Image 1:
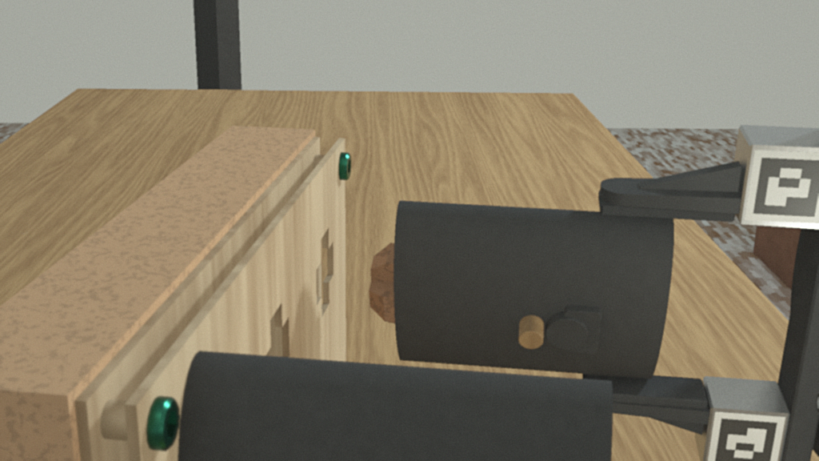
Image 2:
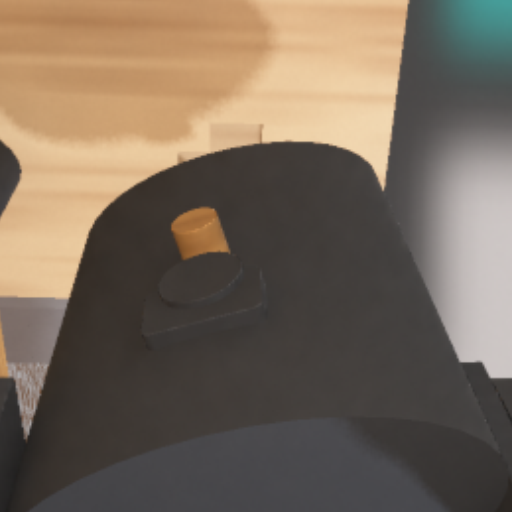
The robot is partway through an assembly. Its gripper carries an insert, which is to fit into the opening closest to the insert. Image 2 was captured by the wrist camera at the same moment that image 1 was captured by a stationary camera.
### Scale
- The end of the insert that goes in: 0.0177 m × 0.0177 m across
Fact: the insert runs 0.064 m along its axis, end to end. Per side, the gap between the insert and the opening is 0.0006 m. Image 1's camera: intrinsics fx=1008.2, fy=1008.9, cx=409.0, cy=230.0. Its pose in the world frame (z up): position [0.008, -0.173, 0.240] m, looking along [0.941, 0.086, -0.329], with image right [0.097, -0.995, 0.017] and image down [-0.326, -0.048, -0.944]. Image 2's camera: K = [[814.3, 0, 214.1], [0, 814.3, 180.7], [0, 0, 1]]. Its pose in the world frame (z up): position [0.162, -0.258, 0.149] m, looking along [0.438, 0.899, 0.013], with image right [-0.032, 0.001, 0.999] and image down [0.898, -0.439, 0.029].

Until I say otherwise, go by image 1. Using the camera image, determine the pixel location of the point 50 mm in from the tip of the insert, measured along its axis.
(595, 296)
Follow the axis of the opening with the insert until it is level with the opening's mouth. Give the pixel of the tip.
(324, 278)
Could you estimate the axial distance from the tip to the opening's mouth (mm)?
11.4 mm
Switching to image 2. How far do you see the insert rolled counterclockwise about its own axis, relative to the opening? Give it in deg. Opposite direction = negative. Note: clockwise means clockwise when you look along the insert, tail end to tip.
+19
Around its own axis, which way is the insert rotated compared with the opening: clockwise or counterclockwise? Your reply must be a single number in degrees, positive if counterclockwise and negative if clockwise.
+19
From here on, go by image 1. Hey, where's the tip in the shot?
(373, 282)
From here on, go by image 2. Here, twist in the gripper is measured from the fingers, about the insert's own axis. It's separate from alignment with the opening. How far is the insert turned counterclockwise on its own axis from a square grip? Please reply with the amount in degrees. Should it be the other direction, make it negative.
+15
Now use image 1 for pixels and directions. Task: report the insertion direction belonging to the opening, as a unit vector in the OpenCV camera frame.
[-0.99, -0.06, 0.11]
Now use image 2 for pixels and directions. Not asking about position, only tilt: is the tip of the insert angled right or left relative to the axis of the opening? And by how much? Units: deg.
0 degrees
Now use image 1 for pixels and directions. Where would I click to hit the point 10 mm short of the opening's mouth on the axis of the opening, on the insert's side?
(368, 275)
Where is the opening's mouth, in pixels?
(325, 272)
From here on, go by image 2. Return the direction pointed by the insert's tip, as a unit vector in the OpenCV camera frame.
[0.00, -0.41, 0.91]
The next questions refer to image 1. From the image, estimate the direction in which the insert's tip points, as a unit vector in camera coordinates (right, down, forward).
[-0.99, -0.06, 0.11]
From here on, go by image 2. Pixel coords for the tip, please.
(229, 198)
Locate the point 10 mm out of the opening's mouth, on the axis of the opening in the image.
(235, 202)
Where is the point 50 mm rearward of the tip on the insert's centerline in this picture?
(237, 416)
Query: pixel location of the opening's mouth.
(234, 176)
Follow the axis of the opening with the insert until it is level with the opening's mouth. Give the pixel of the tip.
(227, 168)
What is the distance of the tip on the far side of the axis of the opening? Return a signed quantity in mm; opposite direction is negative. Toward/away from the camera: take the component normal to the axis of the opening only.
-1.5
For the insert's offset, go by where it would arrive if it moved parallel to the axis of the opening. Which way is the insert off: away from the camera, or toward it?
toward
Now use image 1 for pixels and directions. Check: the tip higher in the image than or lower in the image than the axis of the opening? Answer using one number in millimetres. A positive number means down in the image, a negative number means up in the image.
+1.5
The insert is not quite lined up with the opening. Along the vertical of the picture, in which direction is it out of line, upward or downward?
Downward
